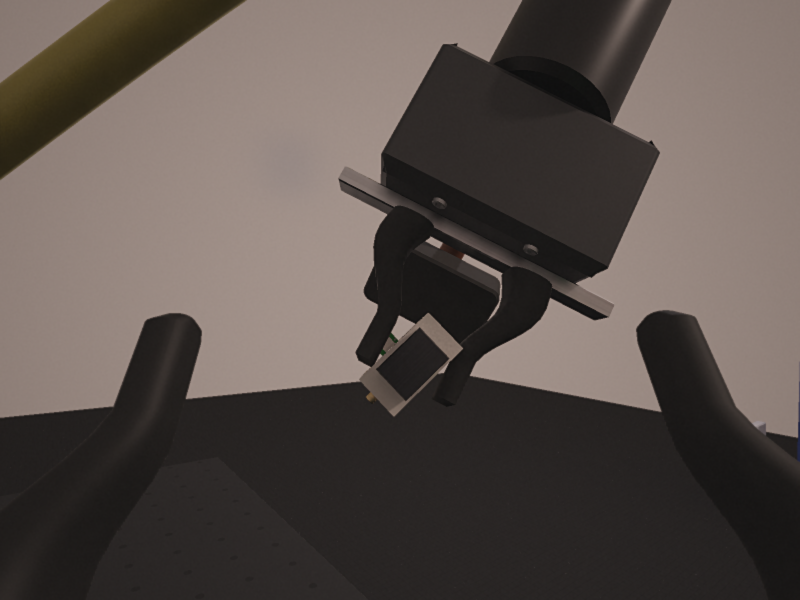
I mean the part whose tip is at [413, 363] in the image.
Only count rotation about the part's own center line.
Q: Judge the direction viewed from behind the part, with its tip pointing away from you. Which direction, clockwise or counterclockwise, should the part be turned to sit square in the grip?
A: clockwise

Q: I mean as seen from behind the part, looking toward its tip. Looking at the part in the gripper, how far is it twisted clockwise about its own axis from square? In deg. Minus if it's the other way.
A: -19
